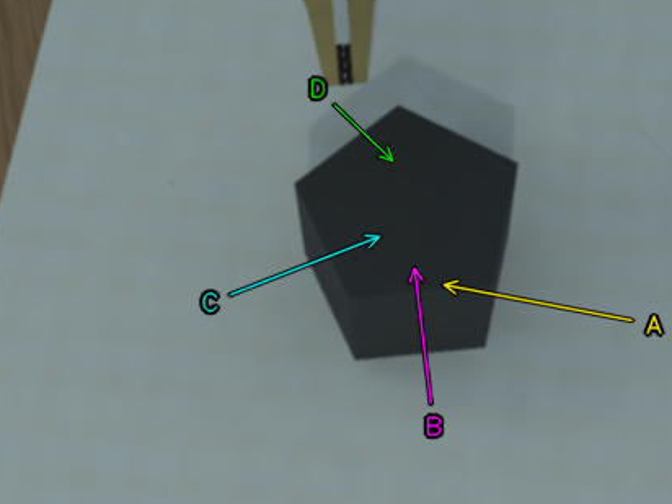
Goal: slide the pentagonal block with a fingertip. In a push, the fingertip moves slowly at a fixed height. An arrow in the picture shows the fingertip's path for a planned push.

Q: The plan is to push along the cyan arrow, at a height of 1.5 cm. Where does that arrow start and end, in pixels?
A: From [230, 294] to [379, 236]

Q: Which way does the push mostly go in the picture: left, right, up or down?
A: right

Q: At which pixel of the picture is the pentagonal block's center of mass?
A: [410, 240]

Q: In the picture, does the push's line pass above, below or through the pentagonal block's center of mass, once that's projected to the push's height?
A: Above it

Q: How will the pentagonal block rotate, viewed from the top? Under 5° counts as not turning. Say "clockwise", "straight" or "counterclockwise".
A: clockwise
